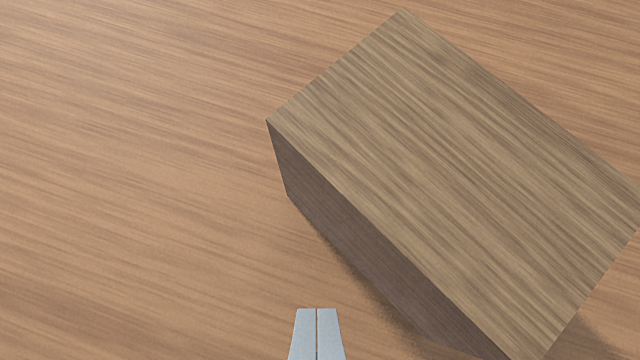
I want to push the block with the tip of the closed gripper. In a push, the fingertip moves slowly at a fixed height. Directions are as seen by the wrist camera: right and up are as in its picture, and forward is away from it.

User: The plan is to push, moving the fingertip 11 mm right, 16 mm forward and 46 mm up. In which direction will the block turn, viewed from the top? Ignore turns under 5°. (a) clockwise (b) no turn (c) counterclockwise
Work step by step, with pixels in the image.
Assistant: The push goes from (316, 327) to (350, 165).
In the image, it goes mostly up.
The center of mass is at (416, 197). Projected to the push's height, it's at (433, 180).
The push's line passes left of the center of mass.
Pushing up, left of the center of mass, turns it clockwise.
Answer: a
